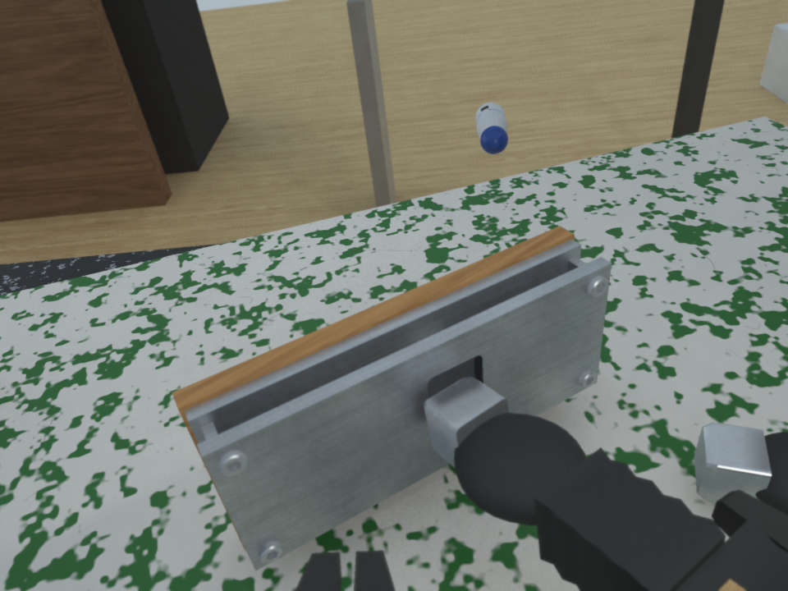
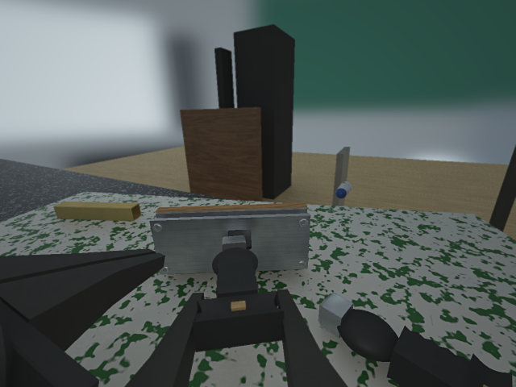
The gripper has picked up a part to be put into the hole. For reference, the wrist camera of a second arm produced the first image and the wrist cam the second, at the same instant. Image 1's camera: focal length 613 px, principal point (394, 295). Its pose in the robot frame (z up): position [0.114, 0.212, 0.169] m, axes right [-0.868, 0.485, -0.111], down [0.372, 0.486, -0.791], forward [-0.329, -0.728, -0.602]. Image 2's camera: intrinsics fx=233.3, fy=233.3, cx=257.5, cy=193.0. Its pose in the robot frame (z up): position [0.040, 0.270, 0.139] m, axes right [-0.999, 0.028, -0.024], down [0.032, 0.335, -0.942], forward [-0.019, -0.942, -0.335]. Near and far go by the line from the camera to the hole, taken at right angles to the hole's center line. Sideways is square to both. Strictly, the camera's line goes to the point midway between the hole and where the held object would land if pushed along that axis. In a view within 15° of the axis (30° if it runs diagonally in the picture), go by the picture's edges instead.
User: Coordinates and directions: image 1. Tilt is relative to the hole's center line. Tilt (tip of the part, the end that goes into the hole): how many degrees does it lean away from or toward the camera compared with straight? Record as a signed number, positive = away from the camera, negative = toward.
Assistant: 4°
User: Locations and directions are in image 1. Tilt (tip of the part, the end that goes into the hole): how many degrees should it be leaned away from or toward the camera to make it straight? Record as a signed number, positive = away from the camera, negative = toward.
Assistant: -4°
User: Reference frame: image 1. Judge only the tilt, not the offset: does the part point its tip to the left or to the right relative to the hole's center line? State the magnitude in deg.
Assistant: Left, 9°
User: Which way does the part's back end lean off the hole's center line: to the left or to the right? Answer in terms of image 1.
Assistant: Right
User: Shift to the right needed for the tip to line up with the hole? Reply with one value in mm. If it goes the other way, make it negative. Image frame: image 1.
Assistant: 5.4
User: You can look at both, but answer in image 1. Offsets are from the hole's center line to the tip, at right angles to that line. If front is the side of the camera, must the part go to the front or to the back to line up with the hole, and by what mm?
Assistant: To the front, 0.8 mm.
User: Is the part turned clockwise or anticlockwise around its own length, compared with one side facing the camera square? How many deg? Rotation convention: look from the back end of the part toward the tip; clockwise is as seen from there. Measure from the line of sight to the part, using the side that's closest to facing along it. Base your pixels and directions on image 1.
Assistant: Clockwise, 31°
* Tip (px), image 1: (448, 409)
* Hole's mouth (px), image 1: (456, 389)
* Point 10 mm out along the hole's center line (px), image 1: (477, 412)
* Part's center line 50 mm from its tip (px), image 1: (592, 520)
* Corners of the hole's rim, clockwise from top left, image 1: (426, 380), (482, 353), (483, 398), (431, 425)
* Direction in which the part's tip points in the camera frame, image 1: [-0.55, -0.34, 0.76]
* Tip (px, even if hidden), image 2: (234, 245)
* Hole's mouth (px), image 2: (239, 239)
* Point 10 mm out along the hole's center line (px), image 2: (239, 246)
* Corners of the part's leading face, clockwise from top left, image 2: (224, 237), (242, 235), (243, 252), (225, 254)
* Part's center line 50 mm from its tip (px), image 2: (236, 281)
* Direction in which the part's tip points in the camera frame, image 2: [-0.13, -0.21, 0.97]
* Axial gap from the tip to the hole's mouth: 2.3 mm
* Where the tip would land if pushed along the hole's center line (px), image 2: (234, 243)
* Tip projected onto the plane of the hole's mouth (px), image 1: (443, 404)
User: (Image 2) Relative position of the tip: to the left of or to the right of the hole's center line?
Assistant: Left
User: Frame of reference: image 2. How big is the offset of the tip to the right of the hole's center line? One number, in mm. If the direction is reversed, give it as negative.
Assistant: -4.1
